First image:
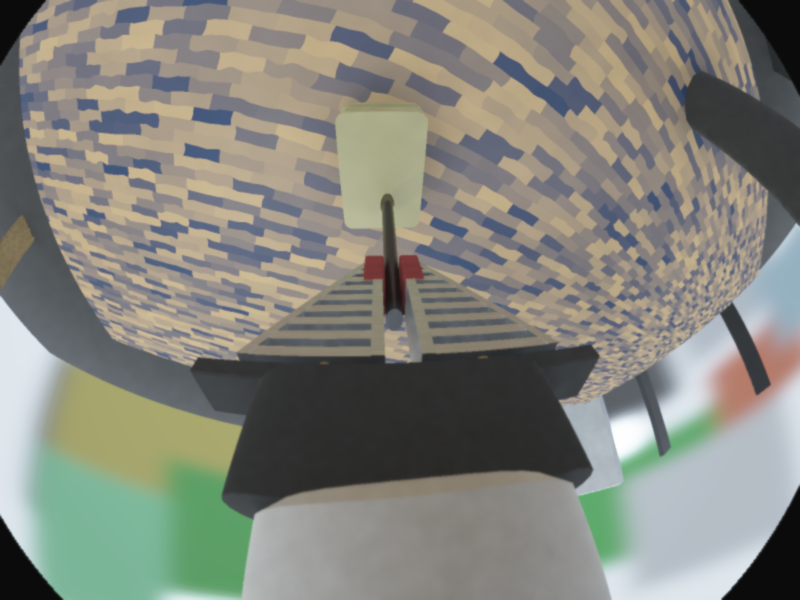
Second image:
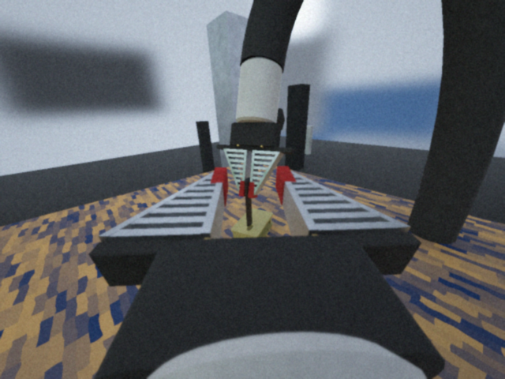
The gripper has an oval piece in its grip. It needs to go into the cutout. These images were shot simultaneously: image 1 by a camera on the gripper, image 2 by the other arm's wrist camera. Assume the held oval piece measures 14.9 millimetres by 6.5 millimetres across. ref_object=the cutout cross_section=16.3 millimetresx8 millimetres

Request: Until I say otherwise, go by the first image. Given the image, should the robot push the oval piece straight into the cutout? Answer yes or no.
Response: Yes. It's lined up and straight, so slide it straight in.
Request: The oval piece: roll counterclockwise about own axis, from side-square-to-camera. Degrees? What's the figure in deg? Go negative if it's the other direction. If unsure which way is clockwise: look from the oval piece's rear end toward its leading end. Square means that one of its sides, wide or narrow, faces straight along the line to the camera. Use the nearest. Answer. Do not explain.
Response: -3
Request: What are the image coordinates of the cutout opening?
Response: [387, 205]
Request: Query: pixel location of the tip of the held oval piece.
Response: [387, 211]
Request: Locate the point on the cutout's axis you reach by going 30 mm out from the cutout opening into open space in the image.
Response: [389, 238]
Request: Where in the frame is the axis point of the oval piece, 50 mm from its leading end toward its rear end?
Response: [391, 277]
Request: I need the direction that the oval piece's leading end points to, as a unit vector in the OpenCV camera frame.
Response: [-0.05, -0.76, 0.64]
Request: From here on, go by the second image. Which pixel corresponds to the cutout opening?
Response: [249, 227]
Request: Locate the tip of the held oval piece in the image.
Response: [249, 224]
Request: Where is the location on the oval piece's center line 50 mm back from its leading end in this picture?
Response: [248, 193]
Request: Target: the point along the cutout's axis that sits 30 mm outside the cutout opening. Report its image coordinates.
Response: [248, 210]
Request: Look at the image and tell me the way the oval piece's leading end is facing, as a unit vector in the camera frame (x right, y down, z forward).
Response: [0.04, 0.91, 0.40]
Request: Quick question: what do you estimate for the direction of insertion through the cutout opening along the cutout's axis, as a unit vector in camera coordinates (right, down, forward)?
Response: [0.04, 0.91, 0.40]
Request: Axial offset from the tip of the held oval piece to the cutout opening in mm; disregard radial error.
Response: 6.6 mm
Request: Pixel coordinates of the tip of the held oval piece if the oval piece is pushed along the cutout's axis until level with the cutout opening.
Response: [249, 227]
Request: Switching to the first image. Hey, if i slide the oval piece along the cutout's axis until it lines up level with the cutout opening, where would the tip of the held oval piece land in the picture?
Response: [387, 205]
